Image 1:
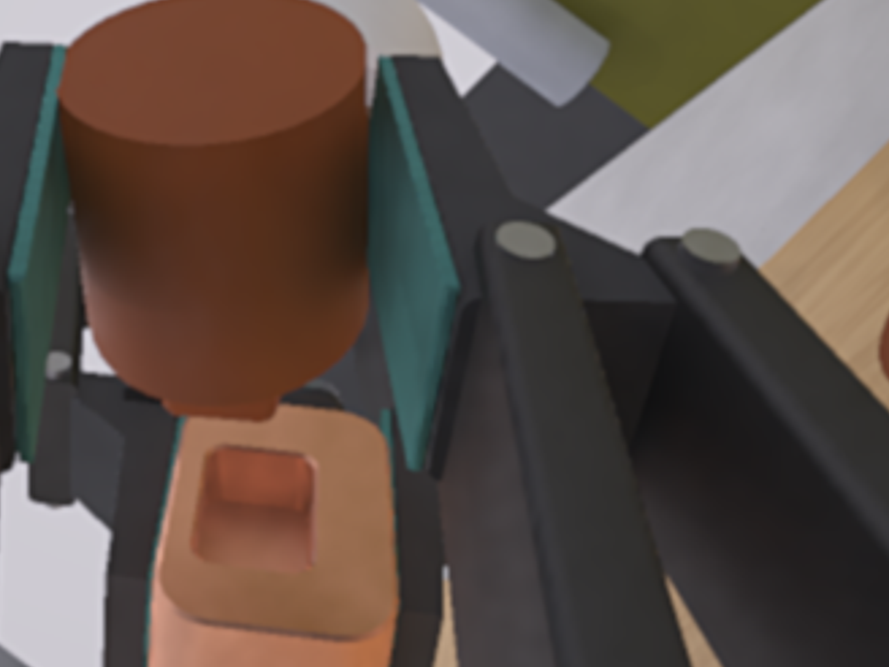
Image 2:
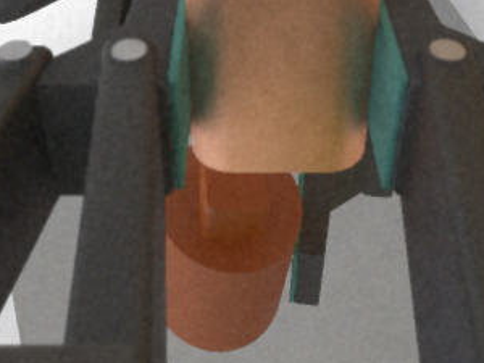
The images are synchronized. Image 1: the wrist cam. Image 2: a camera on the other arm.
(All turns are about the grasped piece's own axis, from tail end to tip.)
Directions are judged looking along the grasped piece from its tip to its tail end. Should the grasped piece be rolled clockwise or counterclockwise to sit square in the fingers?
Clockwise
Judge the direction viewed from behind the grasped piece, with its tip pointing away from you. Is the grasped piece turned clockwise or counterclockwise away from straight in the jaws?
Clockwise
